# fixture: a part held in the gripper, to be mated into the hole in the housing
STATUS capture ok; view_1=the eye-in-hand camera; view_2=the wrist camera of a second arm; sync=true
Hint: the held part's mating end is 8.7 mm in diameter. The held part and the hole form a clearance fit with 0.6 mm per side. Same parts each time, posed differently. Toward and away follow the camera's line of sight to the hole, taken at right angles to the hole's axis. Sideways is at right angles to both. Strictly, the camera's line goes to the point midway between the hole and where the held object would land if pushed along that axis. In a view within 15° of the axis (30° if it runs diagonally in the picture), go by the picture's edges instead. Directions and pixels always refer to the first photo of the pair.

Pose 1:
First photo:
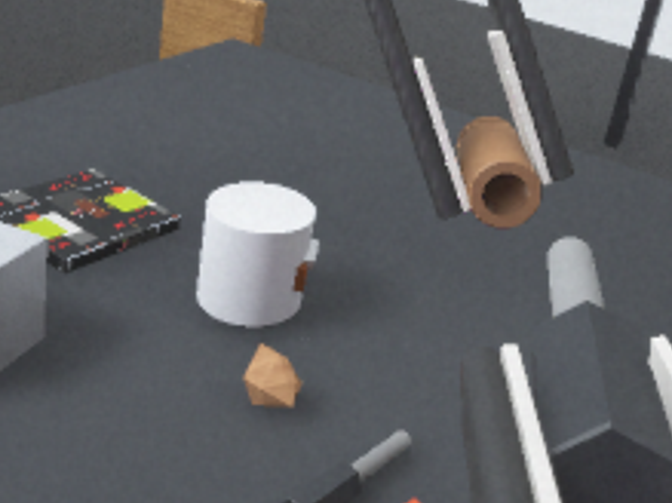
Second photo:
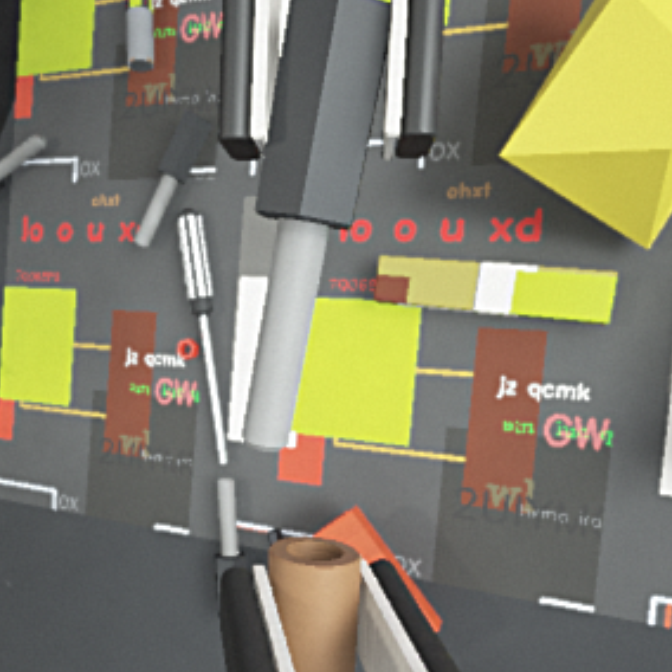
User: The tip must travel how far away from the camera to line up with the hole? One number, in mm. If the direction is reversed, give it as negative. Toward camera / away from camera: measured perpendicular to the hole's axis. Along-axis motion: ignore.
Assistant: -10
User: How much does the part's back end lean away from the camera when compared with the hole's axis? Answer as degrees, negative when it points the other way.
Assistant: -7
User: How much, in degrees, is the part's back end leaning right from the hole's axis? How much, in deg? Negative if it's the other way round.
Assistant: -6
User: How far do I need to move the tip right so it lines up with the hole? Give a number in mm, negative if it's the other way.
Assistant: -7
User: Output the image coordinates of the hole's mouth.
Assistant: (505, 195)

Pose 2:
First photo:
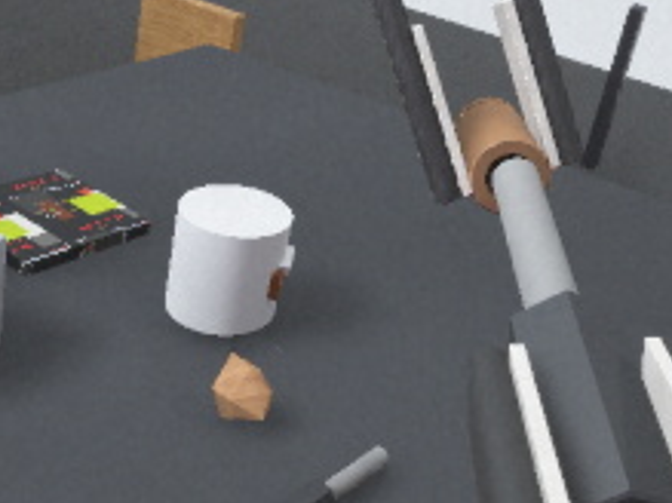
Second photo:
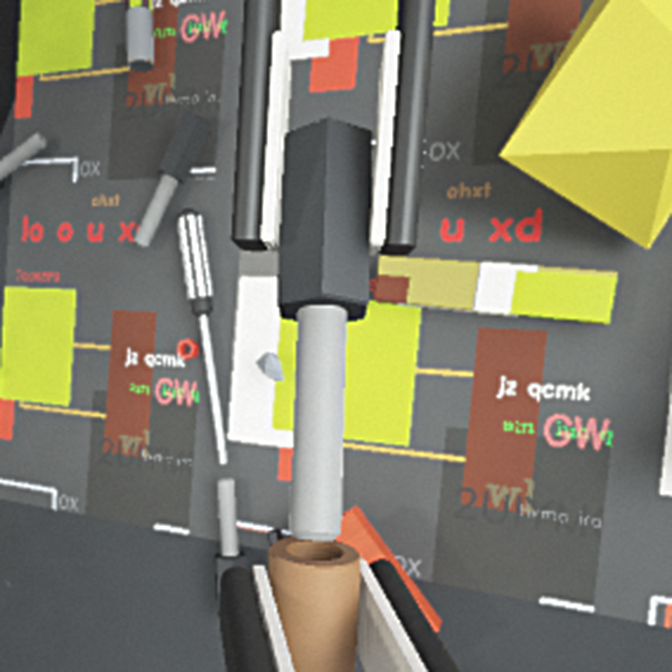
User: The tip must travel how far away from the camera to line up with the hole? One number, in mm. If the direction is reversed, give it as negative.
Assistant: 2
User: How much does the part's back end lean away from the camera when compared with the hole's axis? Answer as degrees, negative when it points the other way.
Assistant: 16
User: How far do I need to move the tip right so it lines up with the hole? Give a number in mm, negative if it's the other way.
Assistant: -1
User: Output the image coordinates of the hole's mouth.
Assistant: (510, 178)

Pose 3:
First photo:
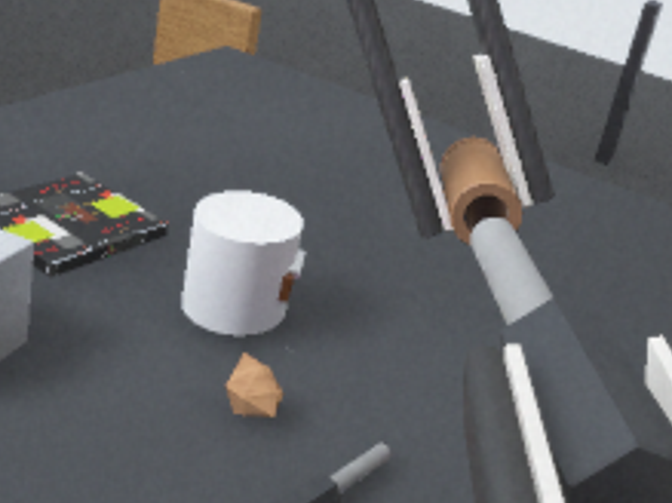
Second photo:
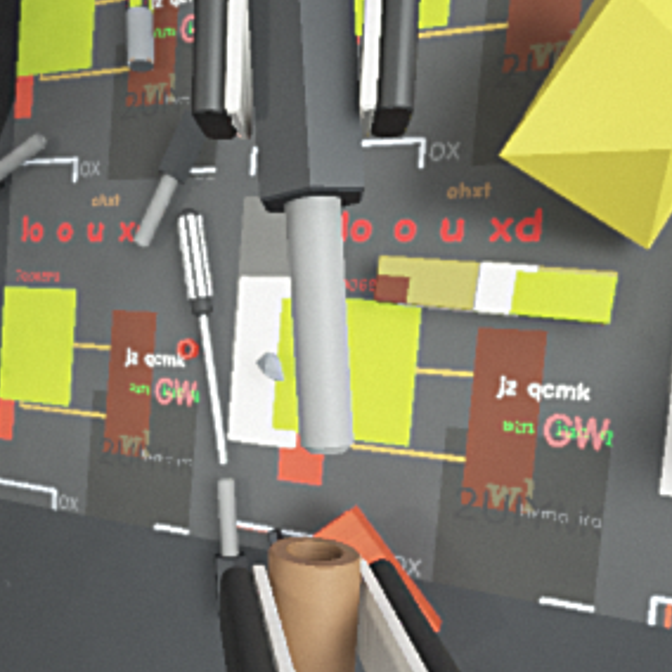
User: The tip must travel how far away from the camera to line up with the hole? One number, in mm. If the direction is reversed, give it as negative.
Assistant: 4
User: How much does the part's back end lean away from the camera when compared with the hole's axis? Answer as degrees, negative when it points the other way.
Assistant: 3
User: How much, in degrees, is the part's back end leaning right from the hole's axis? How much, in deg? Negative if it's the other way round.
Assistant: 5
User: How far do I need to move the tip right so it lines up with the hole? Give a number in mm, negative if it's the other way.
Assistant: 0
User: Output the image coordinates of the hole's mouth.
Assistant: (486, 216)
